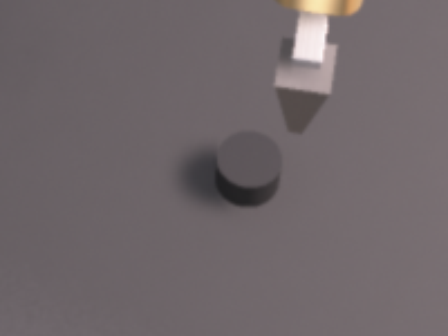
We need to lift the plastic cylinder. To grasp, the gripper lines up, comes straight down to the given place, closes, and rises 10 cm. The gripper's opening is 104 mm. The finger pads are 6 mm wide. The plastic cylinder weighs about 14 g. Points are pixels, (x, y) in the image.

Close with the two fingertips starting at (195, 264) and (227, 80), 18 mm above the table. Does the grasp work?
No
